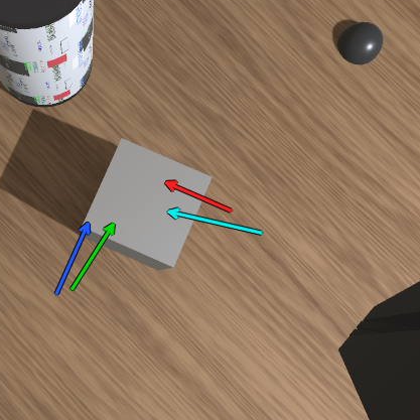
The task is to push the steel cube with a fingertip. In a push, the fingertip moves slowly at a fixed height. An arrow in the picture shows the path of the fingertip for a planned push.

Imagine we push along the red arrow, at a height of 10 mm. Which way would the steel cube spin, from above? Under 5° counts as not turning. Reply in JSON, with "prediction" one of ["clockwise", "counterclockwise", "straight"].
{"prediction": "counterclockwise"}
